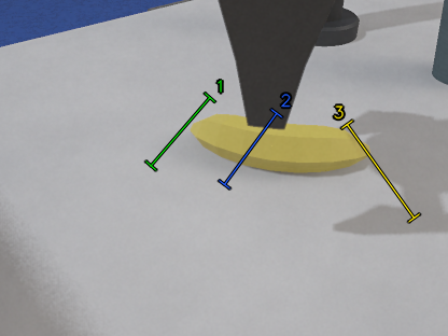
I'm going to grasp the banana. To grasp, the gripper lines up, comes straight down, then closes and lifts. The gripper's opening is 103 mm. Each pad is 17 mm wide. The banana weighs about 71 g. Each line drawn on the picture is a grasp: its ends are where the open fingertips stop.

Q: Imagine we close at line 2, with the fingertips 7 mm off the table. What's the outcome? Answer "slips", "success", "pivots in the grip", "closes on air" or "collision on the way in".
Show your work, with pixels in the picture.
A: Open fingertips: (224, 184) and (276, 113)
Way in: clear.
The fingers overlap it by 22 mm from their tips.
Width at the pads: 34 mm
Once gripped, the pads press on it head-on.
Weight: about 71 g
Center of mass: (274, 143), 18 mm horizontally from the middle of where it's gripped
The pads can hold that.
Answer: success
